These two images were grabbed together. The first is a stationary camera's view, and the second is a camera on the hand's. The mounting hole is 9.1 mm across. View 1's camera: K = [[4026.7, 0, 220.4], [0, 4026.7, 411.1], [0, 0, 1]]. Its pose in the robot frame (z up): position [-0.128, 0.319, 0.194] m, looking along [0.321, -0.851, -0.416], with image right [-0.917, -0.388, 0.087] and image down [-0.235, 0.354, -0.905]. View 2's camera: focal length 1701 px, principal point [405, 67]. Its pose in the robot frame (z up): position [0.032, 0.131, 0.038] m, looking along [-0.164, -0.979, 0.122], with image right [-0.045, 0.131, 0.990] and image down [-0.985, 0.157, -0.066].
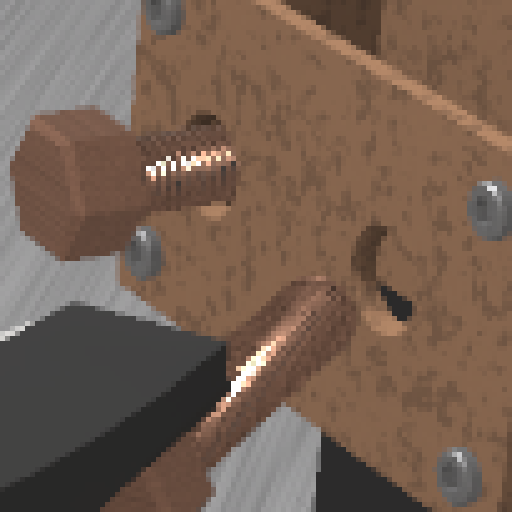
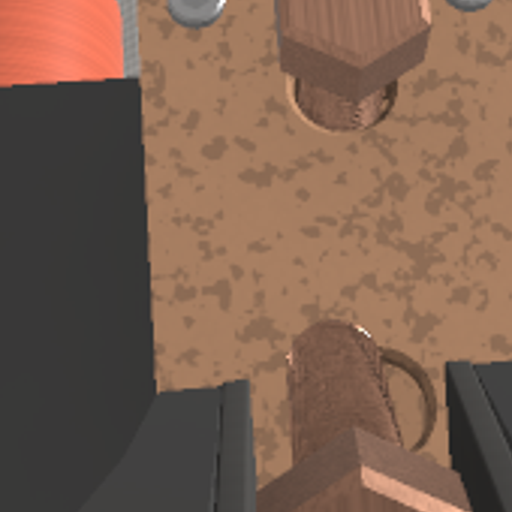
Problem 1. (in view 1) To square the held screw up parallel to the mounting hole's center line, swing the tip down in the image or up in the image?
Down
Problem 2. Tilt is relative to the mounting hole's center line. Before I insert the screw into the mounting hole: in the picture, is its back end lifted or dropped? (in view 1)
Dropped
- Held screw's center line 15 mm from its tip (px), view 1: [251, 373]
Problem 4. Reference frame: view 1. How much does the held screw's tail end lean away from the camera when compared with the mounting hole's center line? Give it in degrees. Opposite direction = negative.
-28
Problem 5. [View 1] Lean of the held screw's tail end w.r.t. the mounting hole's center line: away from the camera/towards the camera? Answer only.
Towards
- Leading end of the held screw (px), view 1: [320, 313]
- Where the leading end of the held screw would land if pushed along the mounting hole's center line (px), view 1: [363, 305]
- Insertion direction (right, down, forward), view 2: [-0.08, 0.43, 0.90]
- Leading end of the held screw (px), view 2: [333, 363]
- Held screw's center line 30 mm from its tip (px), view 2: [354, 495]
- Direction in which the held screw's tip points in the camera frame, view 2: [-0.09, -0.11, 0.99]
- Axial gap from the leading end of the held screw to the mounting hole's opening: 5 mm
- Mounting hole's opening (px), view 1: [383, 280]
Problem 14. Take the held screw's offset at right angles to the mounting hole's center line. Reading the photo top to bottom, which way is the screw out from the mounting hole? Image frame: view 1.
Toward the bottom
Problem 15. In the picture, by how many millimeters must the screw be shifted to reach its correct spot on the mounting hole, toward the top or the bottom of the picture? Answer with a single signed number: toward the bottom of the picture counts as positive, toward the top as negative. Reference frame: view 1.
-2 mm
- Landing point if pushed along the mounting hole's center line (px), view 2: [330, 379]
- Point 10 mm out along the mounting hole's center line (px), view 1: [293, 295]
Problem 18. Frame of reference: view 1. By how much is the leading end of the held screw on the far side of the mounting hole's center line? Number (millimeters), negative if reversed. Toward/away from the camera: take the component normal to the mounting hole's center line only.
4
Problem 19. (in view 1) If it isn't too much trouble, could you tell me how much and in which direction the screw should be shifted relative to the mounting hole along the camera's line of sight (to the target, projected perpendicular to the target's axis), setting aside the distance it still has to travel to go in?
4 mm toward the camera
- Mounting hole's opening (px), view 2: [376, 406]
